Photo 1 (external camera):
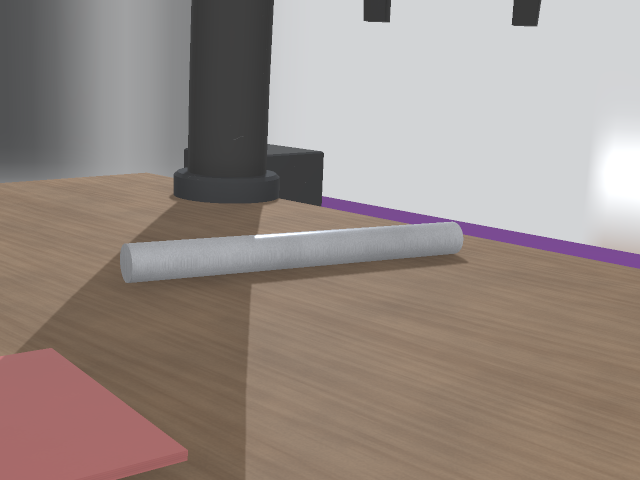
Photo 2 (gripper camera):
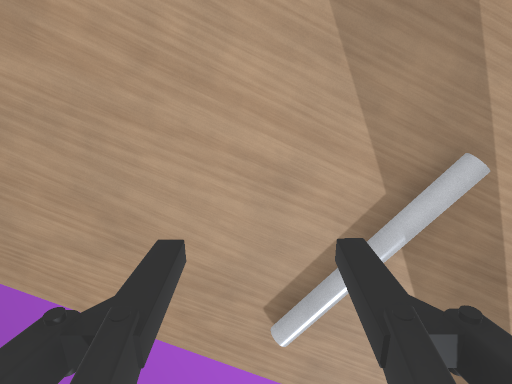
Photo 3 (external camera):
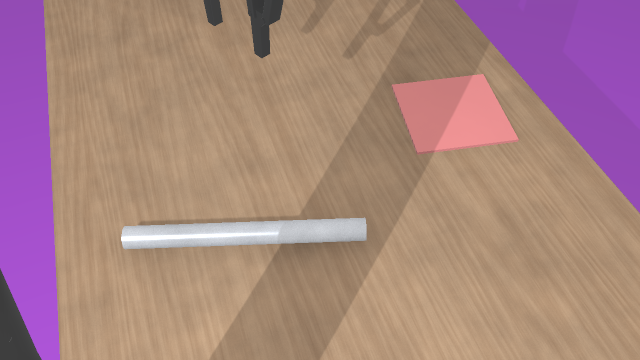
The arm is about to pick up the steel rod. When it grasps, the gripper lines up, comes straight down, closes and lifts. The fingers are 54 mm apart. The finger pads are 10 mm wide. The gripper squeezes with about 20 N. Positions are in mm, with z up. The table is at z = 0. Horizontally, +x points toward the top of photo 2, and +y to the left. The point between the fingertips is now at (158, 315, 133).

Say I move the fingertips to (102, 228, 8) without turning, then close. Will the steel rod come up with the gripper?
No.

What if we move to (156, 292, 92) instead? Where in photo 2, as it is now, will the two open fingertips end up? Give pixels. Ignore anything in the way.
(252, 211) and (364, 210)

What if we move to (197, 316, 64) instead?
(207, 118) and (311, 116)

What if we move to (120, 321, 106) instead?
(192, 290) and (305, 290)

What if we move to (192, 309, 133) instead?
(196, 158) and (363, 156)
